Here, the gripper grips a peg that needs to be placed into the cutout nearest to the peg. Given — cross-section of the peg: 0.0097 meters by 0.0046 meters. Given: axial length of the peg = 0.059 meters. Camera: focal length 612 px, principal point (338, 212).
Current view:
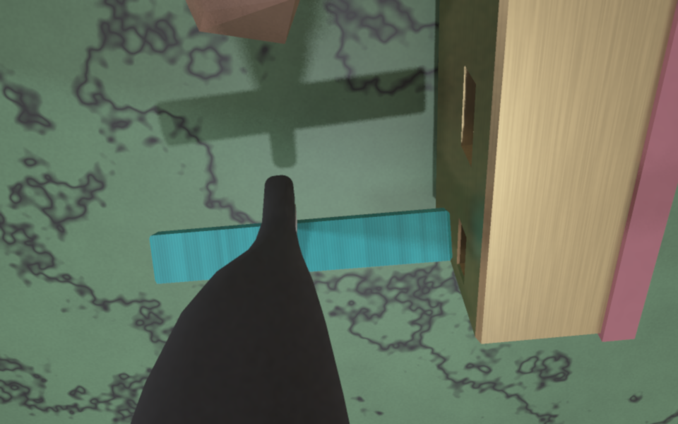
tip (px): (449, 233)
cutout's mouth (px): (461, 251)
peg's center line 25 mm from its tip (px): (322, 243)
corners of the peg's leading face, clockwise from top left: (447, 210), (449, 213), (452, 256), (449, 253)
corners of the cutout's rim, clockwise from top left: (459, 220), (465, 237), (463, 282), (457, 263)
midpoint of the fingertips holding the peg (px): (285, 235)
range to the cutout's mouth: 12.5 cm
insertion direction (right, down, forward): [1.00, -0.09, 0.00]
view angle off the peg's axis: 83 deg
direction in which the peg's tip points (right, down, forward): [1.00, -0.08, -0.05]
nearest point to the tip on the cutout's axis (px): (448, 252)
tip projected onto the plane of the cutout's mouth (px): (462, 232)

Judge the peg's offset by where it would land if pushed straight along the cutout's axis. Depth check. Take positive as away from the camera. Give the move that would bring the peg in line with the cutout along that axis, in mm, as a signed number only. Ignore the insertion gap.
+3

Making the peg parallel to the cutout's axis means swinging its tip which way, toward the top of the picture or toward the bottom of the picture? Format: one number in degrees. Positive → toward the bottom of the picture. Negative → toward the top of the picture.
-1

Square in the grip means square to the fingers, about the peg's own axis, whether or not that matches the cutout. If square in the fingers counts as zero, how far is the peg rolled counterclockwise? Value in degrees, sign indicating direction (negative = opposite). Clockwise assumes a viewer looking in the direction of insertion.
19

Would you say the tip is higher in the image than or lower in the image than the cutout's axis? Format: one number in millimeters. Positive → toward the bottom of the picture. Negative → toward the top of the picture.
-4

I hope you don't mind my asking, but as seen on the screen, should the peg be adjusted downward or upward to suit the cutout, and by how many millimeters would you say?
Downward, 4 mm

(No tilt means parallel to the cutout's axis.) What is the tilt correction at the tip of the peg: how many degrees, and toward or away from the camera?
3° away from the camera

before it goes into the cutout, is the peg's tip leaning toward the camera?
yes

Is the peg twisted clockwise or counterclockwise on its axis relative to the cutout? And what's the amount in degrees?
counterclockwise, 26 deg

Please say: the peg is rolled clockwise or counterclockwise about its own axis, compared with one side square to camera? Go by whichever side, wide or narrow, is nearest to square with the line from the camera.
clockwise
